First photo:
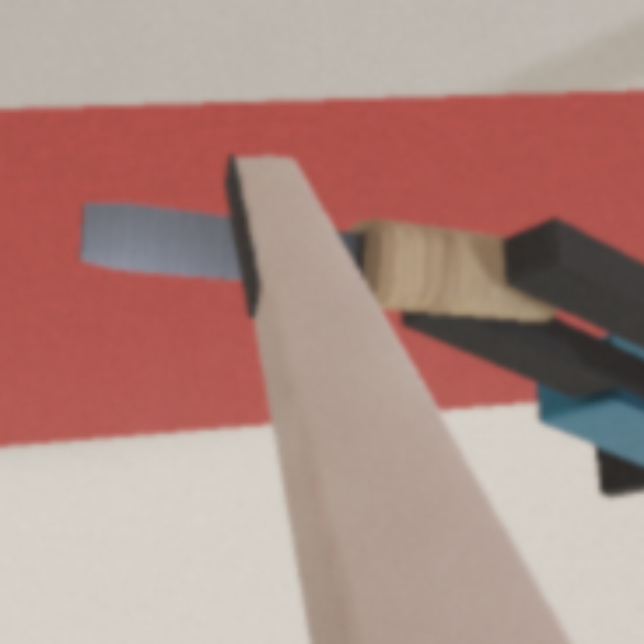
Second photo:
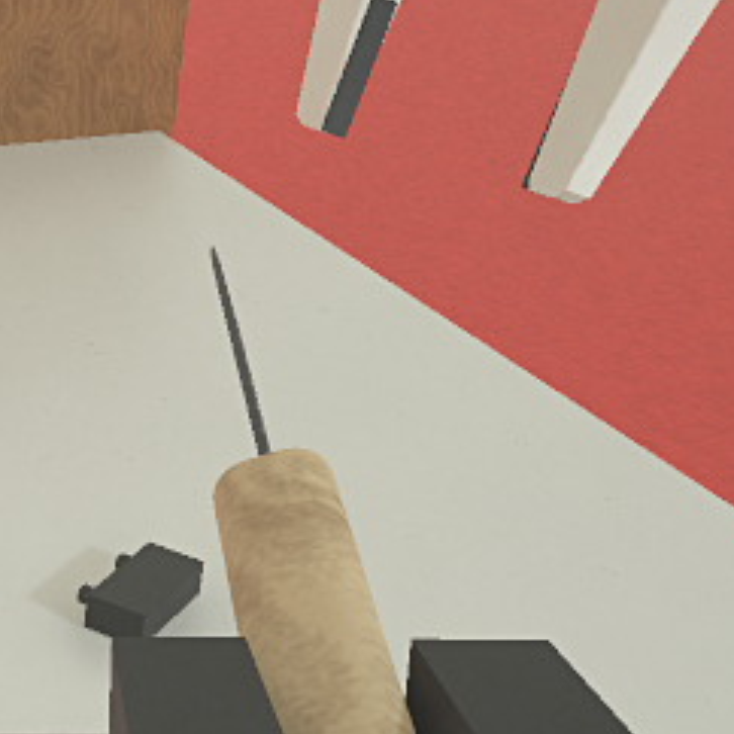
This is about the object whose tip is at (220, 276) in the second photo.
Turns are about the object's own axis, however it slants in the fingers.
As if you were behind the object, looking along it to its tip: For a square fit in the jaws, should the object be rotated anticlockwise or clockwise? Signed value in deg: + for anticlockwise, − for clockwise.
-19
